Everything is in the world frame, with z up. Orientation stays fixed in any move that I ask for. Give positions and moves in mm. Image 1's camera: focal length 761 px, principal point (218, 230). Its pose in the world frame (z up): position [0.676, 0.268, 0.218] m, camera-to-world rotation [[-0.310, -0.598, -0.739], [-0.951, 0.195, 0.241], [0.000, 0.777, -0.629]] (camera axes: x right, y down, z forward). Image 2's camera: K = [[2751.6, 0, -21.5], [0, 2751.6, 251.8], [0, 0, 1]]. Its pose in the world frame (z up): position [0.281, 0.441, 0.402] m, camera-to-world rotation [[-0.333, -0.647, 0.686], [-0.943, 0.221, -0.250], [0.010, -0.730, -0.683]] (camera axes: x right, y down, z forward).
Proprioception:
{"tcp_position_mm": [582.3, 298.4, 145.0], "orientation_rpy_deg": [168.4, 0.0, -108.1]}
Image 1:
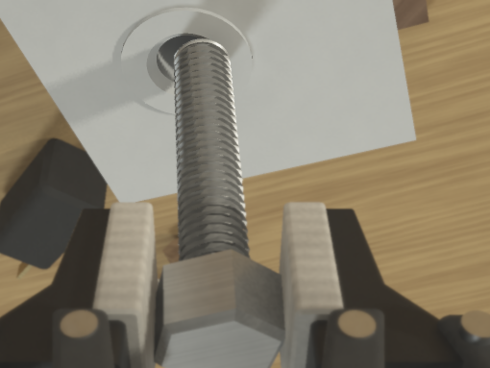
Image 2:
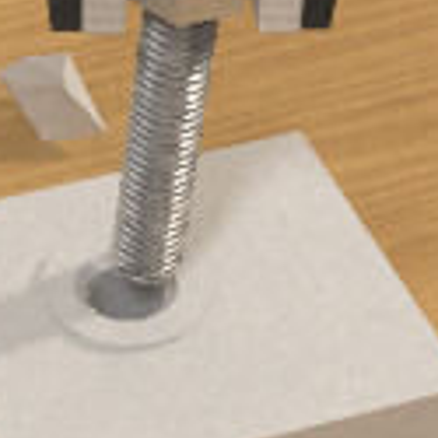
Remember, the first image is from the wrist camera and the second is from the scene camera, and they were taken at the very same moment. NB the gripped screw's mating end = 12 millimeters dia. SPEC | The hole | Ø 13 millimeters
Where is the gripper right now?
[582.3, 298.4, 145.0]
